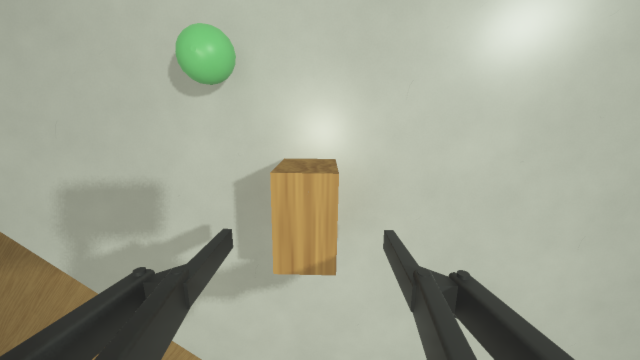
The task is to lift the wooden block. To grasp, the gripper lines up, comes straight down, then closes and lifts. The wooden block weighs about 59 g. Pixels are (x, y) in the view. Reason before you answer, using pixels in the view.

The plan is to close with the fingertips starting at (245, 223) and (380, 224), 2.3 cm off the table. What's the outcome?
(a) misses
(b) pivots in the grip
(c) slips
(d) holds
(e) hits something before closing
Way in: clear.
The fingers overlap it by 2.6 cm from their tips.
Width at the pads: 3.4 cm
Once gripped, the pads press on it head-on.
Weight: about 59 g
Center of mass: (307, 210), 0.9 cm horizontally from the middle of where it's gripped
The pads can hold that.
Answer: d
